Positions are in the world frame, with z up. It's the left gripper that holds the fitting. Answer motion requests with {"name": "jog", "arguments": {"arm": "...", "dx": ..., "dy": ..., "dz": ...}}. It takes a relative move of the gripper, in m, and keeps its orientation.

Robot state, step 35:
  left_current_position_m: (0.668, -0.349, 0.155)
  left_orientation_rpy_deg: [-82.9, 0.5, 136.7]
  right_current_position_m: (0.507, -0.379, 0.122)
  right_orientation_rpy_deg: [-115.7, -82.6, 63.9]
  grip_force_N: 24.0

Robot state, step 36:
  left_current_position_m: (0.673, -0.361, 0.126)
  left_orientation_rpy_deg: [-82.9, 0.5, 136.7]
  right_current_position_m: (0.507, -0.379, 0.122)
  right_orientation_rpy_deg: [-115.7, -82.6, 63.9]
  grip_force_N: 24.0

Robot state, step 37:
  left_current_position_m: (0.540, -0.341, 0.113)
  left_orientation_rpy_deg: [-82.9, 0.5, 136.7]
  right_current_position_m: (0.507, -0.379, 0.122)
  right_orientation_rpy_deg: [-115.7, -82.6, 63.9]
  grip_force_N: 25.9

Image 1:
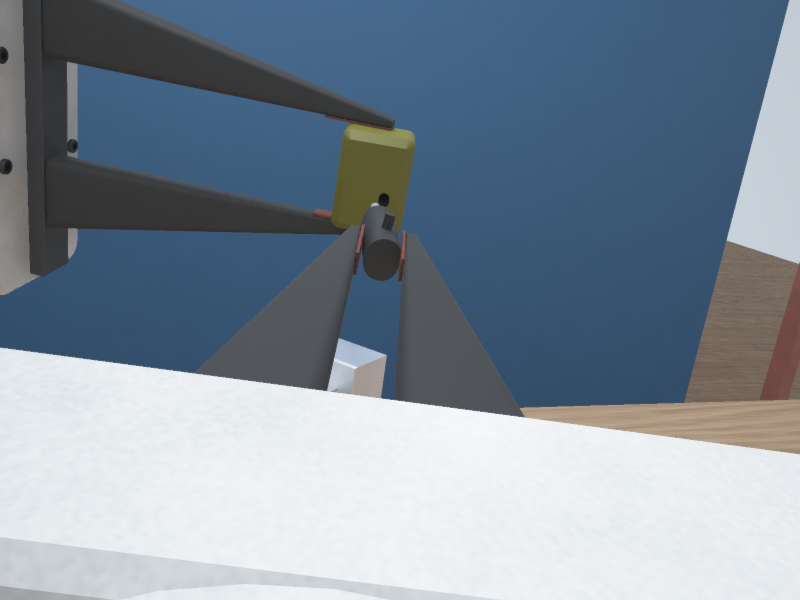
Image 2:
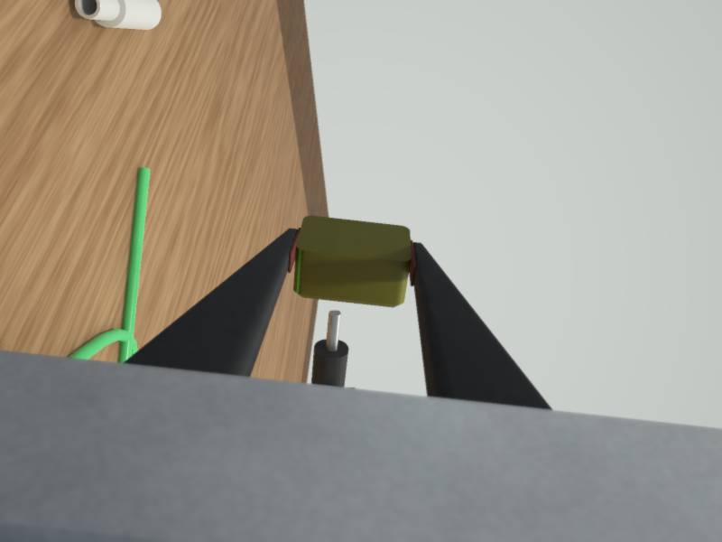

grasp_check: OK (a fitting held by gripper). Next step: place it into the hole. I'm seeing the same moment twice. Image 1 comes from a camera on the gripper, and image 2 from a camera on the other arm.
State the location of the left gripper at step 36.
(0.673, -0.361, 0.126)
